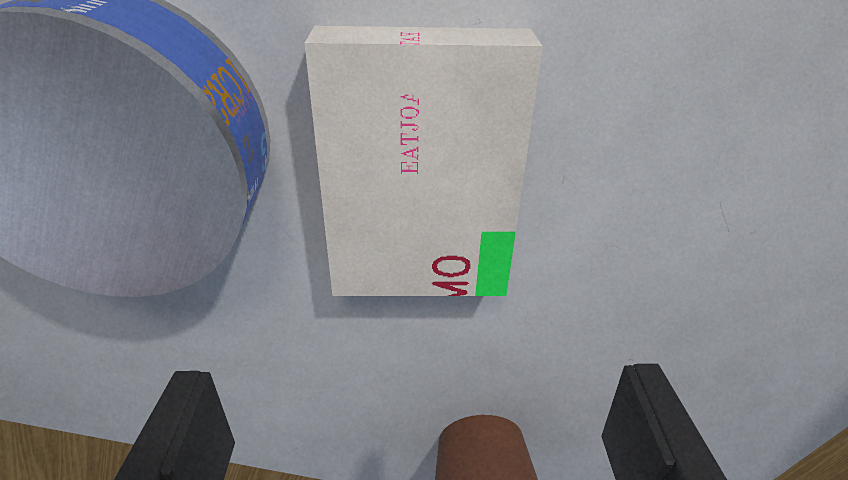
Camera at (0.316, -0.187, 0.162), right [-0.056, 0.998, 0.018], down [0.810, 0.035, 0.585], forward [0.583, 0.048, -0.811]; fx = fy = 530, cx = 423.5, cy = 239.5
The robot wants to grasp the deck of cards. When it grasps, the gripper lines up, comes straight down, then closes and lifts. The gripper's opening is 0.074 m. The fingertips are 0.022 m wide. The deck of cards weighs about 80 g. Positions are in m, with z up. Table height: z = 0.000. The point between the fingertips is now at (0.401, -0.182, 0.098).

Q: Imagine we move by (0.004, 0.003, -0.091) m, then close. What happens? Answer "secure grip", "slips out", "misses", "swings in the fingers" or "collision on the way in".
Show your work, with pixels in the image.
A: Open fingertips: (314, 187) and (535, 185)
Their height above the table: 0.007 m
Way in: clear.
The fingers overlap it by 0.010 m from their tips.
Width at the pads: 0.062 m
Once gripped, the pads press on it head-on.
Weight: about 80 g
Center of mass: (421, 176), 0.005 m horizontally from the middle of where it's gripped
The pads can hold that.
Answer: secure grip

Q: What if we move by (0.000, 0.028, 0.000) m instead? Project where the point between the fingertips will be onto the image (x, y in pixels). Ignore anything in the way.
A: (565, 407)

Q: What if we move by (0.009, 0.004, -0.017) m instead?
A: (433, 369)

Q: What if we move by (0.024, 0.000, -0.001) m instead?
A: (413, 470)
